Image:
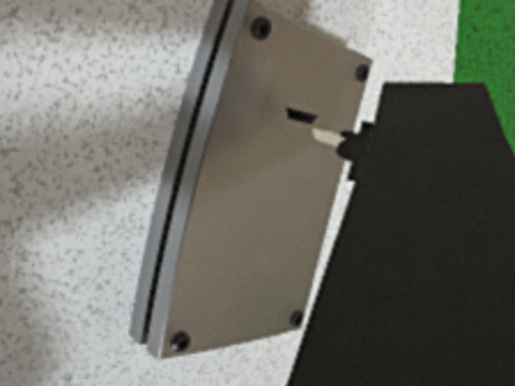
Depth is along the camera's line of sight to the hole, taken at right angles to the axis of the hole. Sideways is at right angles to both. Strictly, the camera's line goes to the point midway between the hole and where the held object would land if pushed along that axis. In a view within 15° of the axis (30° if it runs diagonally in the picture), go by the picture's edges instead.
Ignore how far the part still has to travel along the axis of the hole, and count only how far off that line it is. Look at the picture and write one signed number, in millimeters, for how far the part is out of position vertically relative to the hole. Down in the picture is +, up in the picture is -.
+3 mm
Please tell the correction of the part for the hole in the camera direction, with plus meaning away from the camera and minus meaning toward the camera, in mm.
+2 mm
